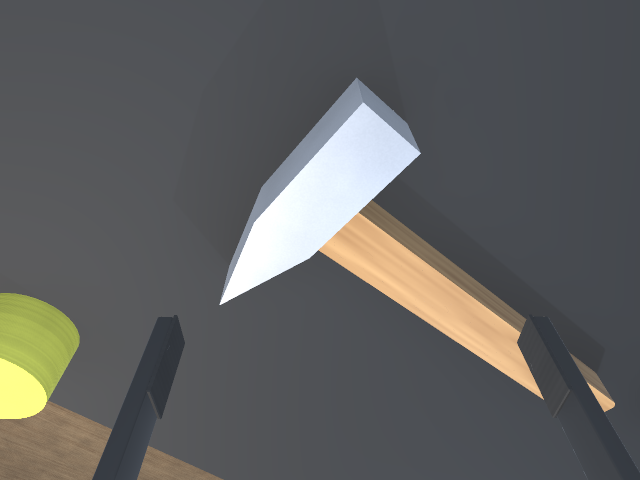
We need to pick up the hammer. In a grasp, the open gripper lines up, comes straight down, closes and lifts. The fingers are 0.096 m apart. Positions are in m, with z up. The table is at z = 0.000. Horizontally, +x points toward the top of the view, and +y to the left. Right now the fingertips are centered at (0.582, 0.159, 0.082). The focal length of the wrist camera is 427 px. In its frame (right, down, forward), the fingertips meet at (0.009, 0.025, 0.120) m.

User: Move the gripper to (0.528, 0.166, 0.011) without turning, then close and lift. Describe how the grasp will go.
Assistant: A finger hits the hammer on the way in.

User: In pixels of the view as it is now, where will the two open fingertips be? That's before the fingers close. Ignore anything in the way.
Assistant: (225, 294) and (421, 293)

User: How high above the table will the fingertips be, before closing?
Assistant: 0.011 m

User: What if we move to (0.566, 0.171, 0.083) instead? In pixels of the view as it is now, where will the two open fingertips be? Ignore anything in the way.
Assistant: (152, 368) and (470, 367)

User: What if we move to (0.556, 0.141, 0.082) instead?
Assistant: (254, 383) and (556, 382)
